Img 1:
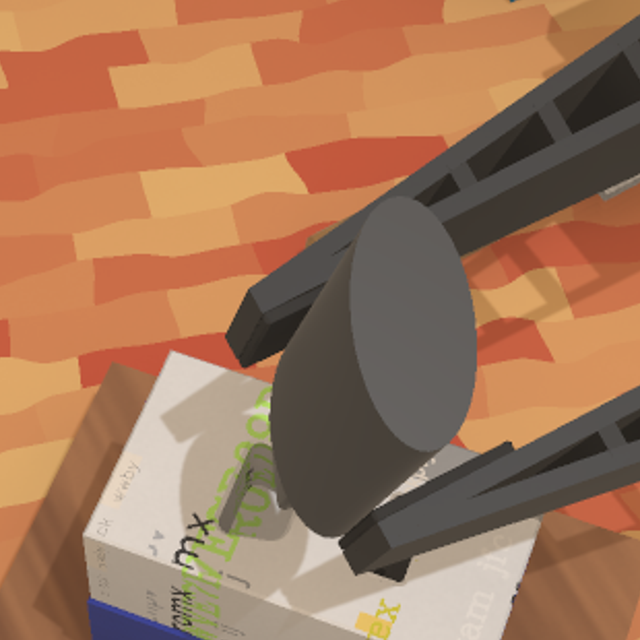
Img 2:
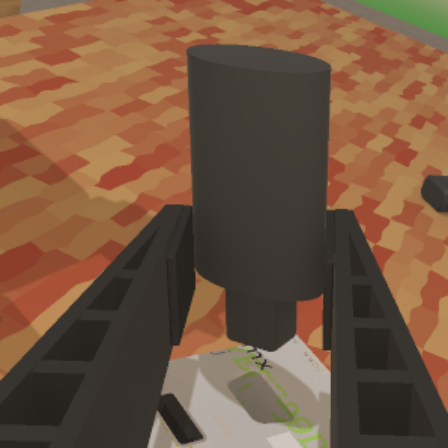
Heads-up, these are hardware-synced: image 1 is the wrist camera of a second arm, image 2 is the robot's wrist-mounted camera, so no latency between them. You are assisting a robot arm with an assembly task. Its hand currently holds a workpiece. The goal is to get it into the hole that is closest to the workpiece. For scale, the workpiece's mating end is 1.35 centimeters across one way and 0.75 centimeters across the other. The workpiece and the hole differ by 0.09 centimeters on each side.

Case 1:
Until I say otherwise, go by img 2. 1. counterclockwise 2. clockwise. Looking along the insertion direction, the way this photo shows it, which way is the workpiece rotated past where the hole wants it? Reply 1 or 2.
1
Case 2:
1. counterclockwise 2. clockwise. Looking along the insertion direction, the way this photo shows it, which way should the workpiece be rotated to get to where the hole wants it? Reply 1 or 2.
2
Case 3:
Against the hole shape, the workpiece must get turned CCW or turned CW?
CW
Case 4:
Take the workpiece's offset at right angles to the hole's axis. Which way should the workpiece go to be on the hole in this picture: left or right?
right
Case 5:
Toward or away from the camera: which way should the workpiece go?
Away from the camera
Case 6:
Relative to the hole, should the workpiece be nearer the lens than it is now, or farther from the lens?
Farther
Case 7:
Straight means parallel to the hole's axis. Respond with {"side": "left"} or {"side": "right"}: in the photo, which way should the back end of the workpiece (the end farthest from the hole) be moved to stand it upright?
{"side": "right"}
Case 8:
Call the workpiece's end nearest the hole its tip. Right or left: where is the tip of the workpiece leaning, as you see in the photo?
right
